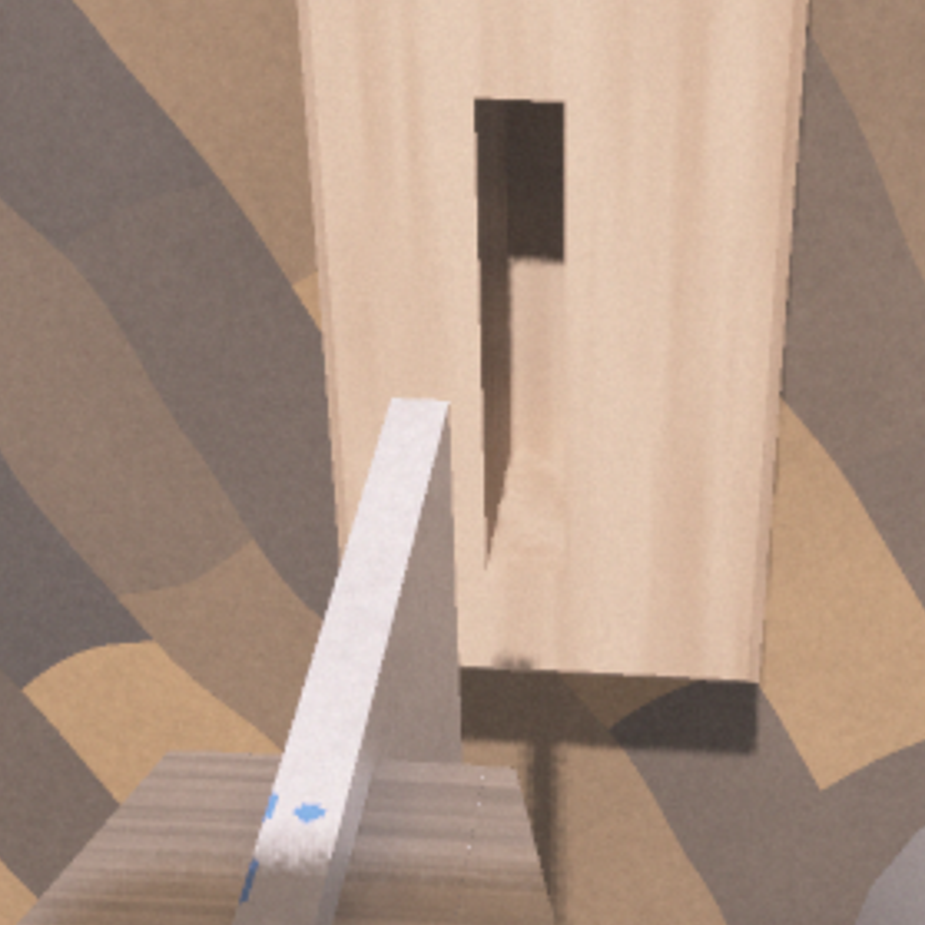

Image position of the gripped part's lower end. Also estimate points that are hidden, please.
[433, 662]

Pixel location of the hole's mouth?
[522, 354]

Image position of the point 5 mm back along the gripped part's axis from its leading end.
[415, 740]

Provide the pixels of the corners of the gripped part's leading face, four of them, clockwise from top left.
[392, 395], [449, 398], [467, 886], [419, 883]

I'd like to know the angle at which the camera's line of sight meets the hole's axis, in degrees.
29 degrees

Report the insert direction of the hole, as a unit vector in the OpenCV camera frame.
[0.06, -0.61, 0.79]

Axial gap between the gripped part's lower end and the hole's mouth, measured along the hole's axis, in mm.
26 mm

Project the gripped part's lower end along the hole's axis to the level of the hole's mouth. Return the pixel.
[502, 354]

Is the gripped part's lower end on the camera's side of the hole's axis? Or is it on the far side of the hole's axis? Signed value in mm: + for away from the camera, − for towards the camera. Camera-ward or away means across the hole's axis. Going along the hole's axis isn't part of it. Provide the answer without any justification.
0
